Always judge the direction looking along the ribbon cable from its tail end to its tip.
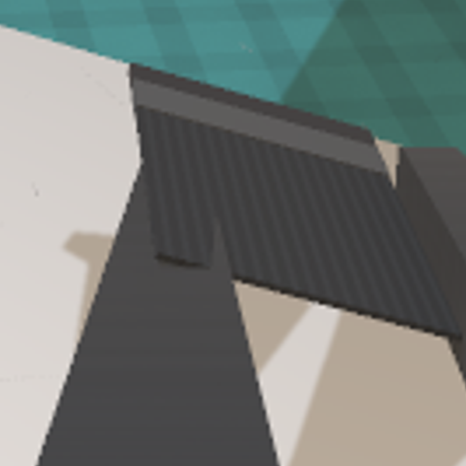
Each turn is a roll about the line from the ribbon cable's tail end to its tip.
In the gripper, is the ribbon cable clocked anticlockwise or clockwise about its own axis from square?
clockwise
